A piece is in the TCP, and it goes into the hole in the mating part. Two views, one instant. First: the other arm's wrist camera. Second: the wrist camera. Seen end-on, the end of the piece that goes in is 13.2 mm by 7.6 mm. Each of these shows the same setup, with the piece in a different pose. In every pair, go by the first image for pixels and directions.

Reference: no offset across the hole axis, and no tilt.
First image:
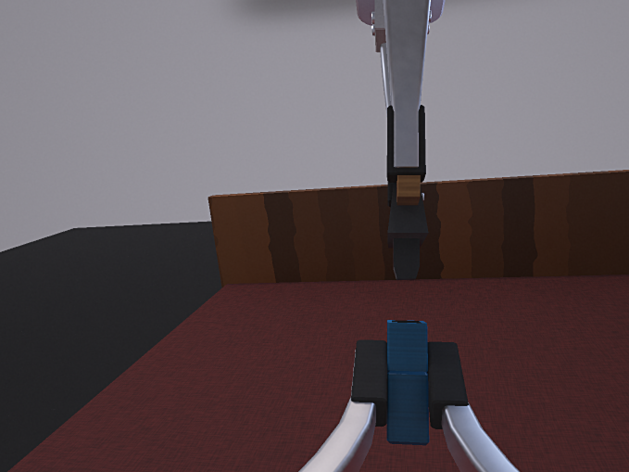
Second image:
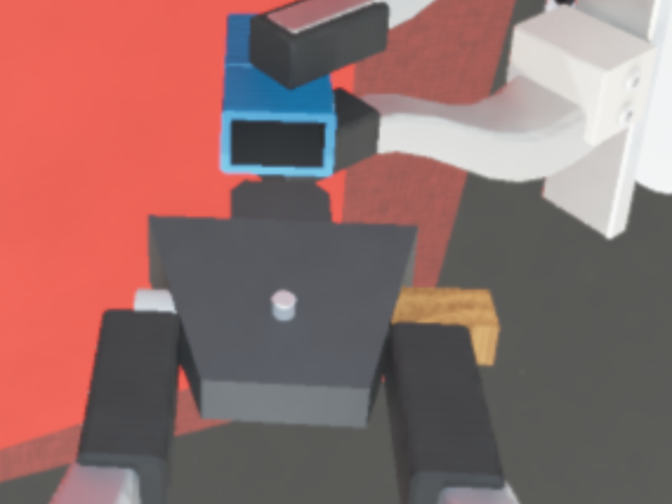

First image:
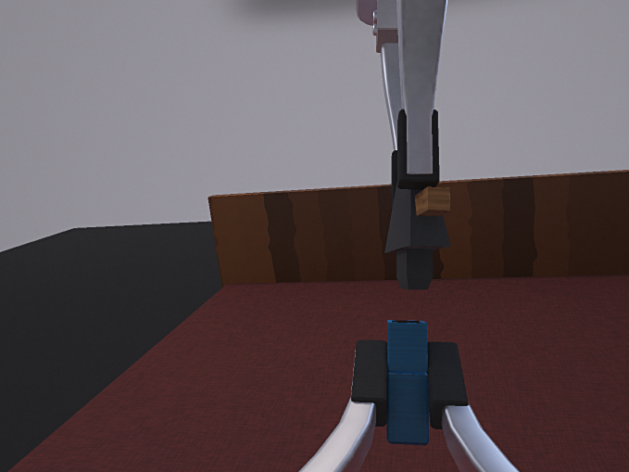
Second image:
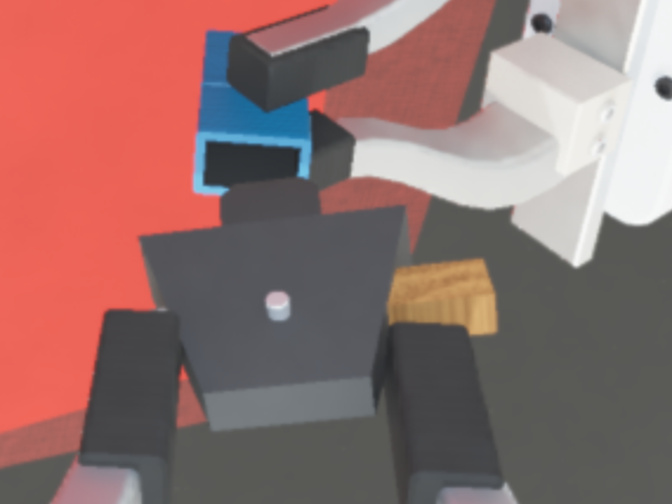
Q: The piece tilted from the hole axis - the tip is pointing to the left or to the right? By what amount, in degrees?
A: 0 deg
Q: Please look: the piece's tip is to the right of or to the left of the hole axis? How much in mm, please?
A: right, 2.4 mm
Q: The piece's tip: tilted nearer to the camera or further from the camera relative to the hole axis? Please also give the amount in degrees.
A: further, 3 deg
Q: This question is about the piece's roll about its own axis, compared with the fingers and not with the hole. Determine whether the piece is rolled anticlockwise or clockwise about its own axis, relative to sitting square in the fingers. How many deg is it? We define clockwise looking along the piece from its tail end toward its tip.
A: anticlockwise, 9 deg
